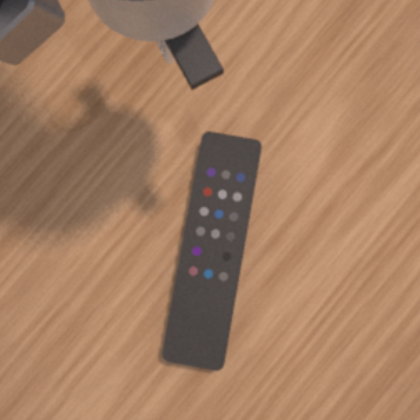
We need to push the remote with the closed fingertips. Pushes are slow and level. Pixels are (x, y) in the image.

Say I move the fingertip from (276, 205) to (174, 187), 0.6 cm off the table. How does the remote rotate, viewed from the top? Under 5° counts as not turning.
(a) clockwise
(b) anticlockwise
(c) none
b
